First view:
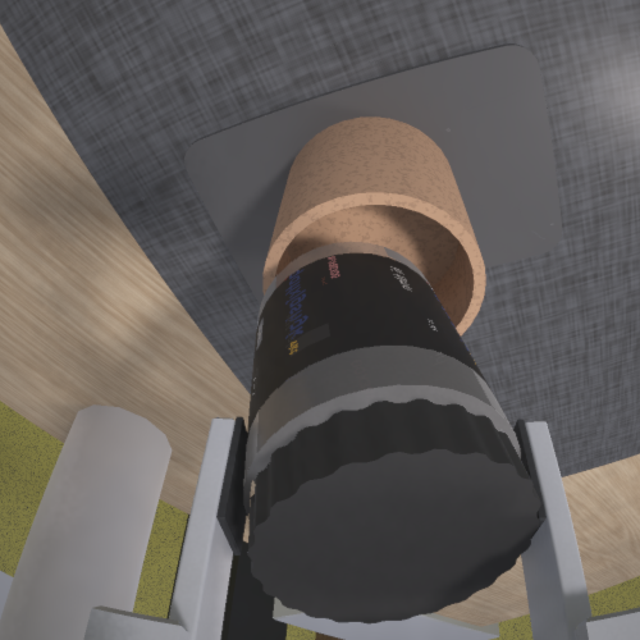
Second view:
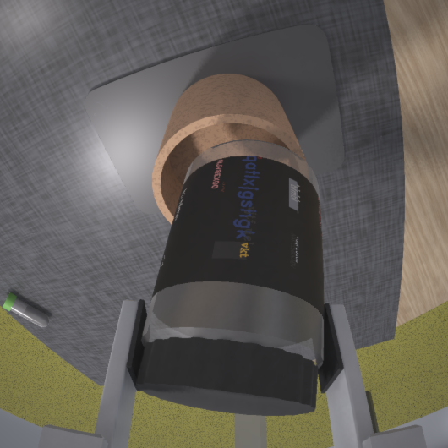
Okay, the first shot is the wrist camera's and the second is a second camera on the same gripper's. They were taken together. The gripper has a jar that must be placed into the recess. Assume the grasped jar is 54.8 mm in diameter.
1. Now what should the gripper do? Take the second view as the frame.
Swing the jar's rear end 9 degrees to the right and 12 degrees toward the viewer, pivoting on its leading end. Shift the jar 9 mm to the left and 4 mm away from the viewer. Then slide it straight in.

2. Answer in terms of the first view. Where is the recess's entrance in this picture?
(374, 293)

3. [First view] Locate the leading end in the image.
(348, 324)

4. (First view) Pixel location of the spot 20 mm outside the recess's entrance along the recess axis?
(376, 337)

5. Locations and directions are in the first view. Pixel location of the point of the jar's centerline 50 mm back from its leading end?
(372, 432)

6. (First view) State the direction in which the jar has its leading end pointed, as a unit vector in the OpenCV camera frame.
[-0.10, -0.43, 0.90]

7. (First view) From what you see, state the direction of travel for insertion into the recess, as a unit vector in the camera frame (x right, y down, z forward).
[0.03, -0.62, 0.78]

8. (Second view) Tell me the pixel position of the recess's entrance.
(230, 188)

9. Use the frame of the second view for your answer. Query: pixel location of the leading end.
(251, 189)

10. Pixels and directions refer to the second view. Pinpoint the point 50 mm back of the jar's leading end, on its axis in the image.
(238, 301)

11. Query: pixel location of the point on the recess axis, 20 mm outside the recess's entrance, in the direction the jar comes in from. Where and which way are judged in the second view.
(232, 217)

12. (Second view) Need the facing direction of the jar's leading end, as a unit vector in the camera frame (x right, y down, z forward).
[0.16, -0.78, 0.61]

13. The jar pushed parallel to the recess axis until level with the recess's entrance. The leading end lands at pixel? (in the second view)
(250, 178)

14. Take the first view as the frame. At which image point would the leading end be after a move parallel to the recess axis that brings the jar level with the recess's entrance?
(348, 306)

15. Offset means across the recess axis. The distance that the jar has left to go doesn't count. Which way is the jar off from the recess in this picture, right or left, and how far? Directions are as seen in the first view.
Left, 8 mm

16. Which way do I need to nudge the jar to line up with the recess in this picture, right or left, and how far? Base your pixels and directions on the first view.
Right, 8 mm
